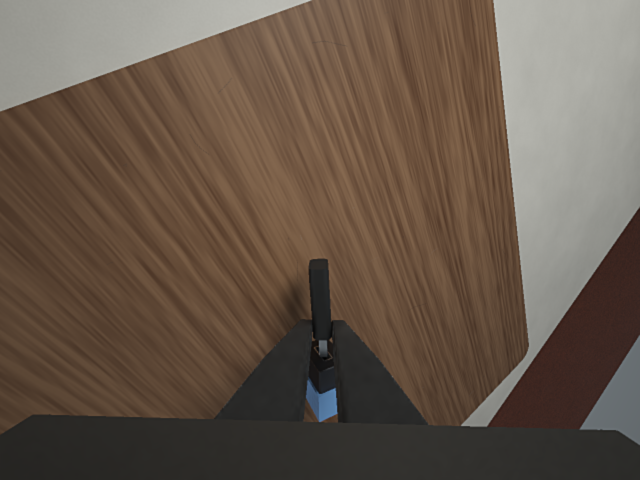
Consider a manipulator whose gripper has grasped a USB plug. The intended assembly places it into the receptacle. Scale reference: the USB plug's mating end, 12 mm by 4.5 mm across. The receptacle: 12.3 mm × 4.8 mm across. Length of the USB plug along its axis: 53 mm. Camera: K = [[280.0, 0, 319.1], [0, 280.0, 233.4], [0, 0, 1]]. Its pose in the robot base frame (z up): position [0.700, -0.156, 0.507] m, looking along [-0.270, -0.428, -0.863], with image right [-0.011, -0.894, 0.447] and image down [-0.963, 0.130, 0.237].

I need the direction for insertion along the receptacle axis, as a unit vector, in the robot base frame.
[-1.00, -0.01, 0.00]
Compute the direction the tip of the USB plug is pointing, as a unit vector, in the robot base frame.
[-1.00, -0.03, 0.04]
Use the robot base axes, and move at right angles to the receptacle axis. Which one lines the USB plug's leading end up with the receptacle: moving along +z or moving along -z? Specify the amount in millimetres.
-z, 0.3 mm
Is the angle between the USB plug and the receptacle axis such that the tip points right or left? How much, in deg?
Right, 2 degrees
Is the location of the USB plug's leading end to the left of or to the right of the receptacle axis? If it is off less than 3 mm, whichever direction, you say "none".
none
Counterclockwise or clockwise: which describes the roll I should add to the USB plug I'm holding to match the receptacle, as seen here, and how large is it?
Counterclockwise, 28°.
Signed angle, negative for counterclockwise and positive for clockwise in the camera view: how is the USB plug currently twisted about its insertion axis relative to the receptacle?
28°
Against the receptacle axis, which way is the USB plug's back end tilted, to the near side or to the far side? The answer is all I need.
Far side
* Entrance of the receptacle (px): (323, 352)
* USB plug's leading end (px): (323, 350)
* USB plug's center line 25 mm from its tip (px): (321, 311)
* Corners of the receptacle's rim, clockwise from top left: (314, 347), (321, 345), (331, 357), (324, 360)
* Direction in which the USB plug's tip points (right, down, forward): [0.06, 0.97, 0.25]
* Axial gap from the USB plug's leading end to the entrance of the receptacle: 1.6 mm
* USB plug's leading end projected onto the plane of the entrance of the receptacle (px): (323, 352)
